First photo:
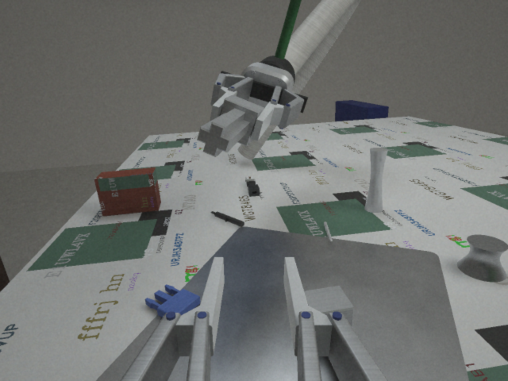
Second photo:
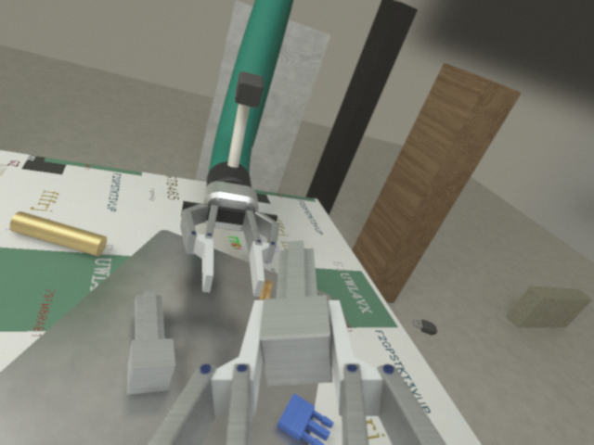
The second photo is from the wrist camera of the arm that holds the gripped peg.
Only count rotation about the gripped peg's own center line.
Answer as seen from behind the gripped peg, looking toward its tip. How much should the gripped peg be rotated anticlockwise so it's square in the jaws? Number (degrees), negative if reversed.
-4.6
